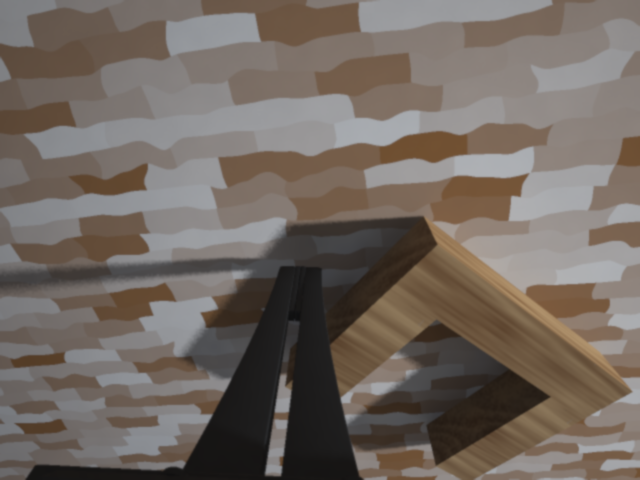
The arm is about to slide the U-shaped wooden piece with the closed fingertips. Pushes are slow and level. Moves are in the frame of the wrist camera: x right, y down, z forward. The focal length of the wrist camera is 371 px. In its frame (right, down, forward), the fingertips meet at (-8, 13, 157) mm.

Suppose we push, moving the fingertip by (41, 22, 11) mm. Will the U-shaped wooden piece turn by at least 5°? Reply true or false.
false
